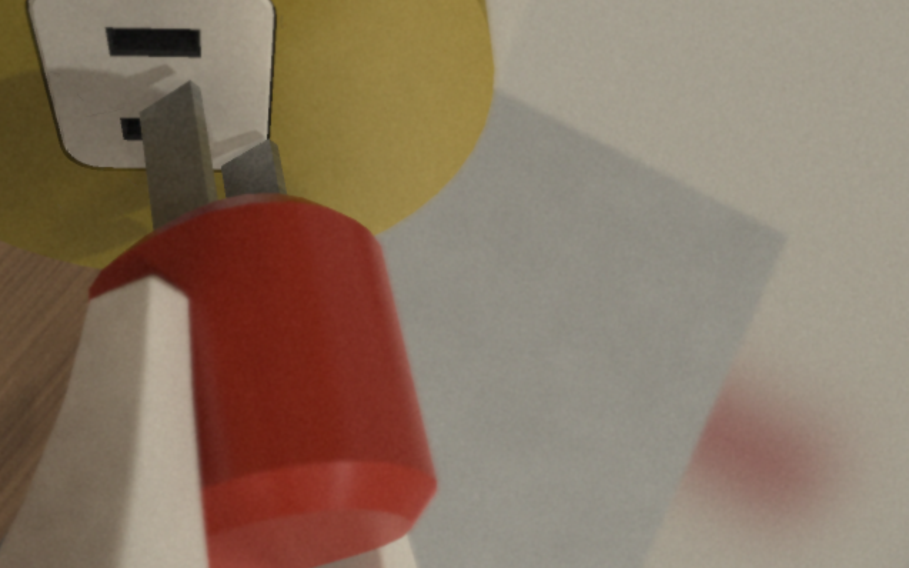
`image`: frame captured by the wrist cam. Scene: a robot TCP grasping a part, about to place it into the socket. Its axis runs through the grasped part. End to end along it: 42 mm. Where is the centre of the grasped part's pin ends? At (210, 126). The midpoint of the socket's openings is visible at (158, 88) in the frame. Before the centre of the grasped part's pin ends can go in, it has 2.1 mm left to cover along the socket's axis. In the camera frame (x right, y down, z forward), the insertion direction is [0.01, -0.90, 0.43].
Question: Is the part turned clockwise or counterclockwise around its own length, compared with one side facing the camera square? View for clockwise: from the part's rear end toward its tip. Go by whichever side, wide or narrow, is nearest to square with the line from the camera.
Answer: Counterclockwise
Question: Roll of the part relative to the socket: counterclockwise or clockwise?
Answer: Counterclockwise
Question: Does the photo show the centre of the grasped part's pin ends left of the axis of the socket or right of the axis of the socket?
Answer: Right
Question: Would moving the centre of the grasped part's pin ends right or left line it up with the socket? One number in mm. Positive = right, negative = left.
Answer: -5
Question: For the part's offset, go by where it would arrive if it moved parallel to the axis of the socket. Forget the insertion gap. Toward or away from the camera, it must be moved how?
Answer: Toward the camera
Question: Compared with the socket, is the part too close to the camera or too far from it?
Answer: Too far
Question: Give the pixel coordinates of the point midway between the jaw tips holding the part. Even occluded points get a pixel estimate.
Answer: (252, 355)
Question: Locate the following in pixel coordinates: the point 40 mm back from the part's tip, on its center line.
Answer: (273, 520)
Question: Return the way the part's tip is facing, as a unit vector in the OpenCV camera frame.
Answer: [-0.14, -0.89, 0.43]
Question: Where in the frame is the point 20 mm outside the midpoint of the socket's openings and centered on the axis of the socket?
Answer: (147, 268)
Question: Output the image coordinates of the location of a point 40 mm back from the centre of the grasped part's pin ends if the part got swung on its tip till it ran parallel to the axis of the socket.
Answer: (198, 525)
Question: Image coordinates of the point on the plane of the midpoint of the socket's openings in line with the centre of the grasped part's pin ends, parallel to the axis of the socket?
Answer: (211, 109)
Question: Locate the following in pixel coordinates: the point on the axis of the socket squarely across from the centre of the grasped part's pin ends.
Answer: (157, 106)
